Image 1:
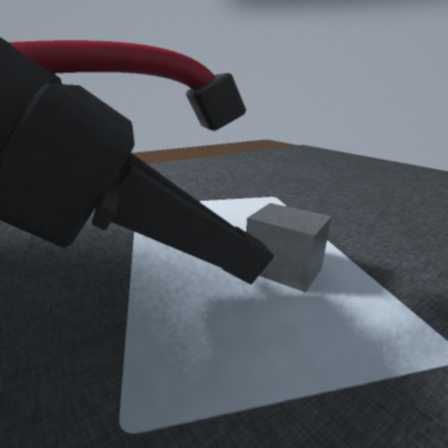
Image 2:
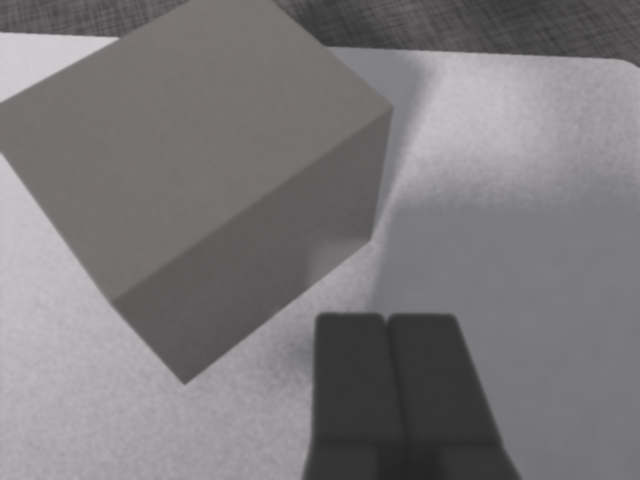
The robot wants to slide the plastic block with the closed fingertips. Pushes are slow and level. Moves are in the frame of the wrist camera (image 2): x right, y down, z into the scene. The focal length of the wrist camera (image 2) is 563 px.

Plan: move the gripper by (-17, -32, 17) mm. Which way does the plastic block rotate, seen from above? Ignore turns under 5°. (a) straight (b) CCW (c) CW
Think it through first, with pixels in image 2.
The push goes from (381, 378) to (285, 194).
In image 2, it goes mostly up.
The center of mass is at (210, 190). Projected to the push's height, it's at (204, 170).
The push's line passes right of the center of mass.
Pushing up, right of the center of mass, turns it counterclockwise.
Answer: b

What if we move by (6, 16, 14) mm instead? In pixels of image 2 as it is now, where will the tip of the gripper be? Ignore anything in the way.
(402, 443)
